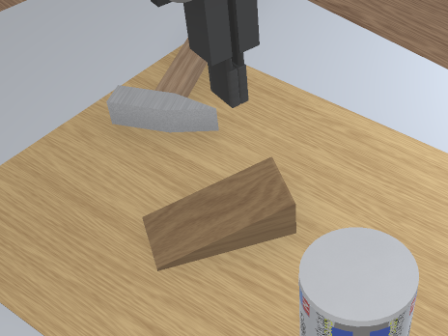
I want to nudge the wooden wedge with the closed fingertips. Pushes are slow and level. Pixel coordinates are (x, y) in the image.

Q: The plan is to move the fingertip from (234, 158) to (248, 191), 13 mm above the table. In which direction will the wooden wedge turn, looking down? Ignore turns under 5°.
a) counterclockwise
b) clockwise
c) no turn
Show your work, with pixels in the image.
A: In the image, it goes mostly down.
The center of mass is at (236, 211).
The push's line passes right of the center of mass.
Pushing down, right of the center of mass, turns it clockwise.
Answer: b
